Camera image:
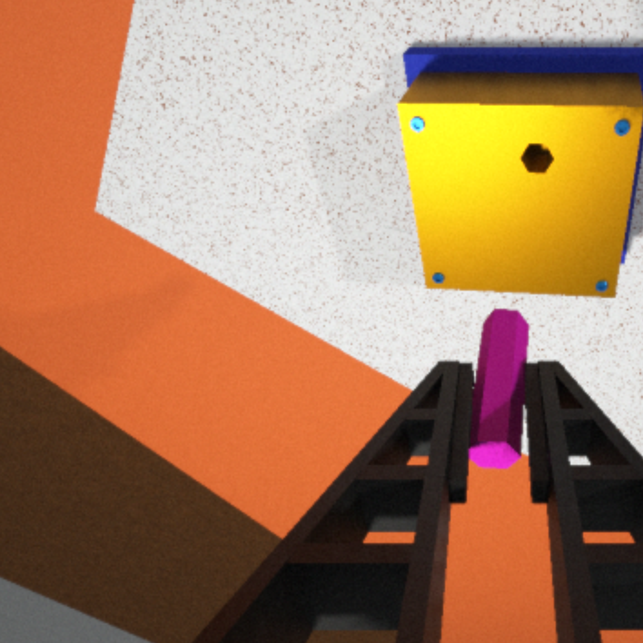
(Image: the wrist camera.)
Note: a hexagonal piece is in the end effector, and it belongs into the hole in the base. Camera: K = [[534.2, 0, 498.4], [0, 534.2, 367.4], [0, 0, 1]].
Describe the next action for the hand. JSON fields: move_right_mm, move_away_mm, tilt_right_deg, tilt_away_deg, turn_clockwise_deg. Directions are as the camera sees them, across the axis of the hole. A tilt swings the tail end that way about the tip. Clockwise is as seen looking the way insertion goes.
{"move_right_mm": 0.4, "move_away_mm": 2.9, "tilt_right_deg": -3, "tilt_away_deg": -4, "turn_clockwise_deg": -1}
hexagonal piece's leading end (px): (506, 324)
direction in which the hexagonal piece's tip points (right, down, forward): [0.08, -0.76, 0.65]
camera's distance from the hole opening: 17.6 cm
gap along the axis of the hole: 82 mm
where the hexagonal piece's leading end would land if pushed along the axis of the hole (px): (537, 149)
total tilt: 4.9 degrees
